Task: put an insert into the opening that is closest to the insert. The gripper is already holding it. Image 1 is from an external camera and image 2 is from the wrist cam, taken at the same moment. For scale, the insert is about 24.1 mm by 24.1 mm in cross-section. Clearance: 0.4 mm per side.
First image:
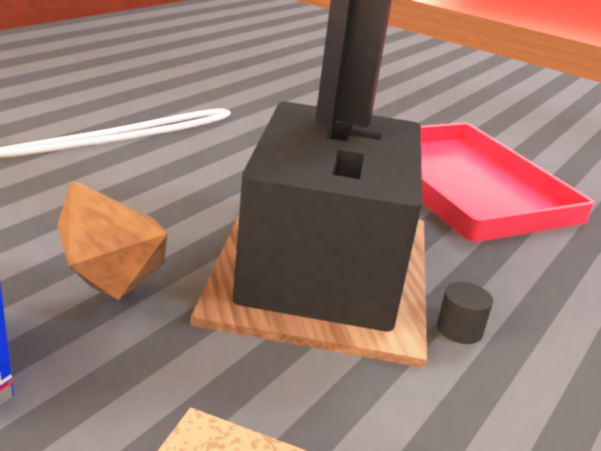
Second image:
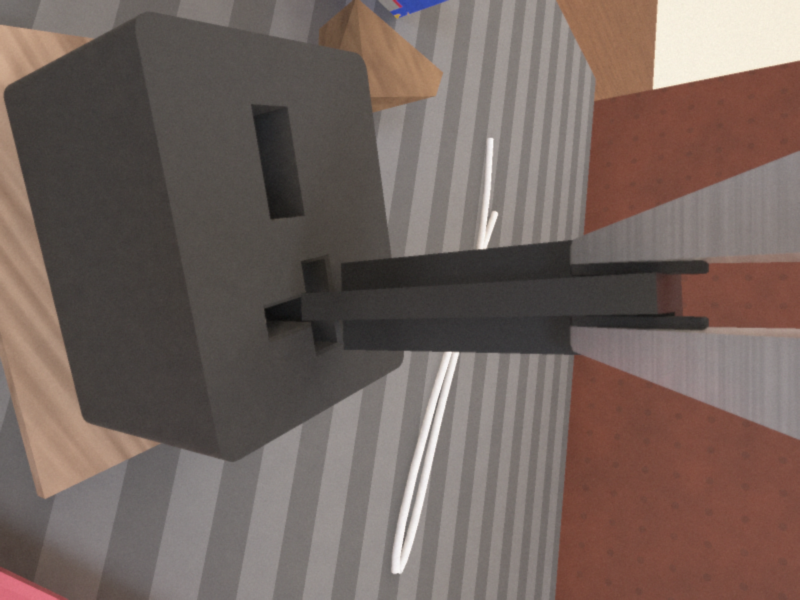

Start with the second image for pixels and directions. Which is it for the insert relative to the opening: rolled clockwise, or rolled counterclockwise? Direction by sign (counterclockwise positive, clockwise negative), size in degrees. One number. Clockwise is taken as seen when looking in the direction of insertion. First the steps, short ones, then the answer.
Across its leading end, its midline runs from (332, 262) to (335, 350)
Matched to the opening, that would run from (325, 263) to (341, 348)
So it's rolled about 13° clockwise
Final answer: -13

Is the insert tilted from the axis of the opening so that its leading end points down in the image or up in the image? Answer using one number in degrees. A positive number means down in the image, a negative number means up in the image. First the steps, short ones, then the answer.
Leading end at (333, 306)
50 mm back along its center line: (502, 299)
If it were straight, that would be at (504, 309)
The difference has a component of 9.2 px up in the image
At about 4.55 px/mm, that's 9.2 / 4.55 = 2.0 mm
Its back end leans asin(2.0 / 50) = 2° that way, so its leading end points down in the image
Final answer: 2

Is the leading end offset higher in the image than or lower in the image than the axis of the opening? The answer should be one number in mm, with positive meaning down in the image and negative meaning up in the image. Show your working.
Leading end at (333, 306), opening at (303, 311)
Gap along the axis ≈ 5.9 mm
Pushed straight in, it lands at (317, 306)
Its miss has a component of 5.5 px up in the image
Scale that way ≈ 3.65 px/mm
Offset = 5.5 / 3.65 = 1.5 mm
Final answer: -1.5

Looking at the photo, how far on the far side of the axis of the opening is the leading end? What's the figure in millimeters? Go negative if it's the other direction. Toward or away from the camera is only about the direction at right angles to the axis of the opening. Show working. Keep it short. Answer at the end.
The second image: leading end at (333, 306), opening at (303, 311)
The first image: leading end at (345, 119), opening at (355, 132)
Let g be the gap along the axis, d the offset away from the second image's camera, and s the offset downward in the second image
s ≈ -1.5 mm
In the second image it looks 8.1 mm out along the axis: 0.71 g + 0.71 d = 8.1
In the first image it looks -5.7 mm across the axis (right is positive): -0.96 d + 0.27 s = -5.7
Solving: g = 5.9 mm, d = 5.5 mm
Final answer: 5.5
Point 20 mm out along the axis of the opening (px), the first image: (361, 94)
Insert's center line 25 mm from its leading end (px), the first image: (352, 71)
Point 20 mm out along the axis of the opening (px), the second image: (361, 312)
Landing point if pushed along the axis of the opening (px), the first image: (343, 130)
